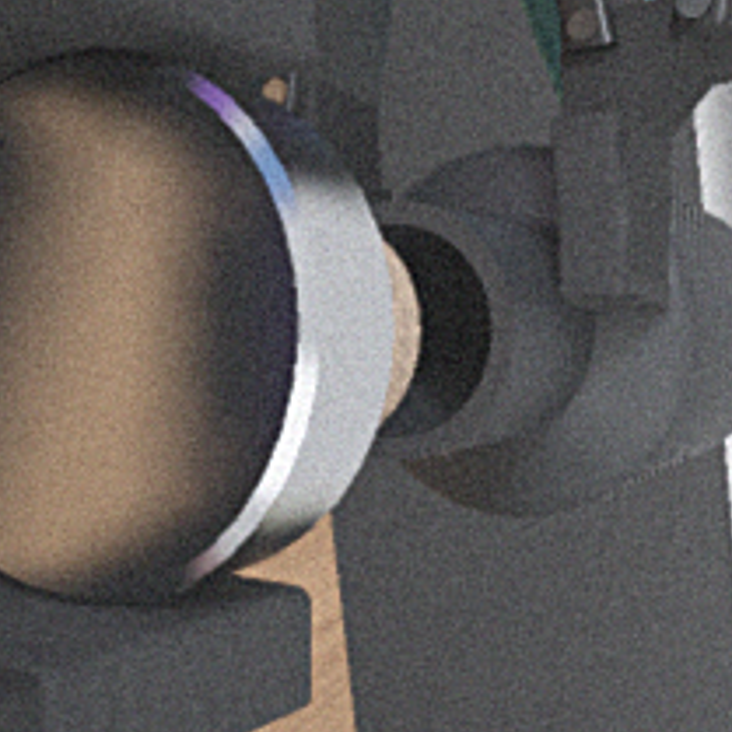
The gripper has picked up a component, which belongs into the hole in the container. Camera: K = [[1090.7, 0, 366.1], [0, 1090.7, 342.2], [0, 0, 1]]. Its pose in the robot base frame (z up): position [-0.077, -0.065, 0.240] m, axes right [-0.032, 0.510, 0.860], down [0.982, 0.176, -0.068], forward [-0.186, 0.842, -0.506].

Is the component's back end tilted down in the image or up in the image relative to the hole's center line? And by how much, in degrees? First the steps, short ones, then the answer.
Leading end at [311, 330]
30 mm back along its center line: [113, 328]
If it were straight, that would be at [105, 330]
The difference has a component of 2.1 px up in the image
At about 13.06 px/mm, that's 2.1 / 13.06 = 0.2 mm
Its back end leans asin(0.2 / 30) = 0° that way
Answer: 0 degrees
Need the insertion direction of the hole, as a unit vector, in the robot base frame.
[-0.19, 0.98, -0.03]
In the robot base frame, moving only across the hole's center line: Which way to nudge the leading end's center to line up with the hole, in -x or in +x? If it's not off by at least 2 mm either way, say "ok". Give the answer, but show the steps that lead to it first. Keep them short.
Move down in the image ≈ 0.0 mm, along [0.98, 0.18, -0.07]
Move away from the camera ≈ 11.3 mm, along [-0.07, -0.04, -1.00]
x: 0.0 × 0.98 + 11.3 × -0.07 = -0.8 mm
Answer: ok
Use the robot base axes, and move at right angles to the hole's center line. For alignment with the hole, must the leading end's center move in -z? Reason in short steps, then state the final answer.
Move down in the image ≈ 0.0 mm, along [0.98, 0.18, -0.07]
Move away from the camera ≈ 11.3 mm, along [-0.07, -0.04, -1.00]
z: 0.0 × -0.07 + 11.3 × -1.0 = -11.3 mm
Answer: yes
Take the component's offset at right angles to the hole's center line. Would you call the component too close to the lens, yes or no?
Yes
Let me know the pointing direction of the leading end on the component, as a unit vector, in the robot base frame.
[-0.18, 0.98, -0.06]
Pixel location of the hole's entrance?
[391, 331]
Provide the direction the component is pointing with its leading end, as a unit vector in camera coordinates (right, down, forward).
[0.46, 0.00, 0.89]
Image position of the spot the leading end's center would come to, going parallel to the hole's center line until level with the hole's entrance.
[467, 330]
